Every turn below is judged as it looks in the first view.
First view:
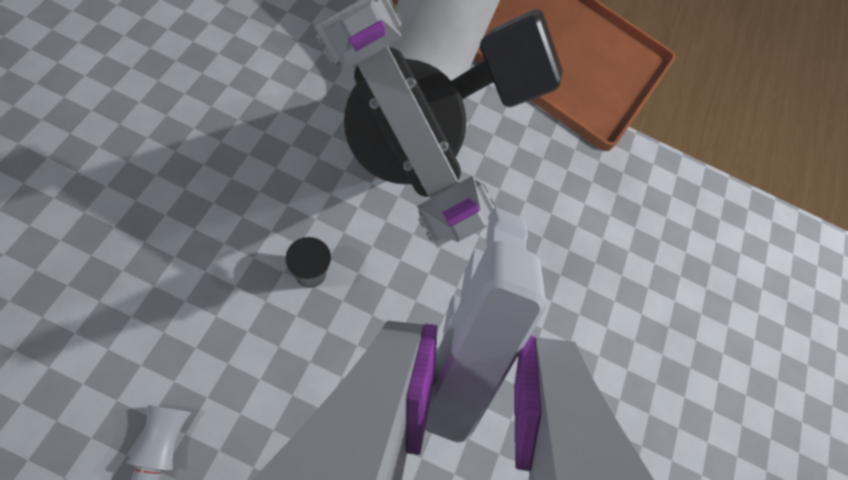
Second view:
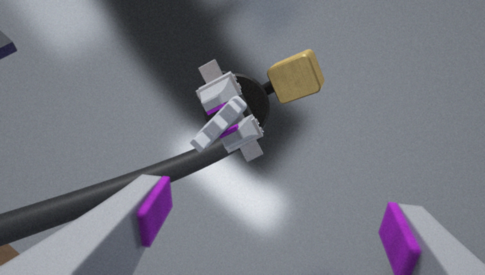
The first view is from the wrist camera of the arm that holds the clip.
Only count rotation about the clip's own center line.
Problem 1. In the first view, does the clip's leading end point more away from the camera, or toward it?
away
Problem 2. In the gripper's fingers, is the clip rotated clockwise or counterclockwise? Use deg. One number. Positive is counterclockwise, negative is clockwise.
-18
